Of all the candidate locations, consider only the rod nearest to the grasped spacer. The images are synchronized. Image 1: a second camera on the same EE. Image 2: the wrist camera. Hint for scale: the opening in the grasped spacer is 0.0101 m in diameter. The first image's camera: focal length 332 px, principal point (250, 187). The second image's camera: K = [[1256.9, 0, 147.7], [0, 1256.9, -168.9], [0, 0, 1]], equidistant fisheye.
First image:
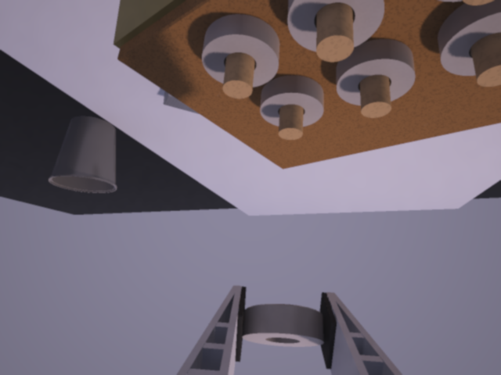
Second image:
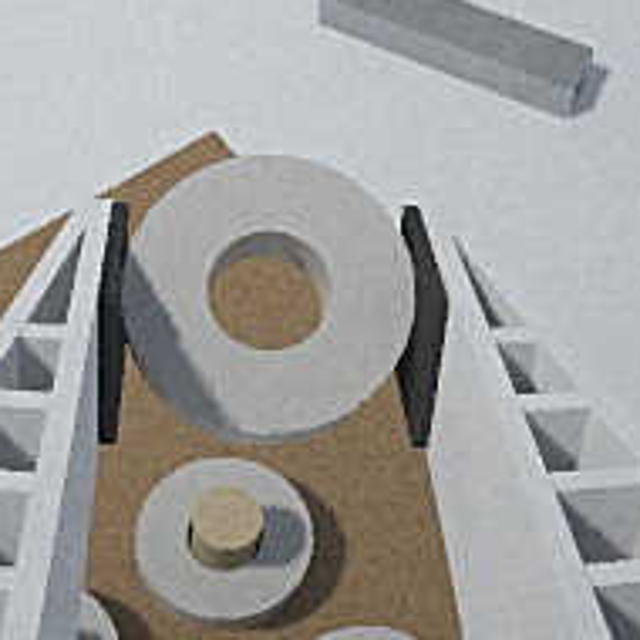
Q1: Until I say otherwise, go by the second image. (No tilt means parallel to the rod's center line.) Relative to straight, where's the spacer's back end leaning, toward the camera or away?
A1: It's leaning toward the camera.
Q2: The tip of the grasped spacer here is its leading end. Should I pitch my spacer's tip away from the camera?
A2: No.
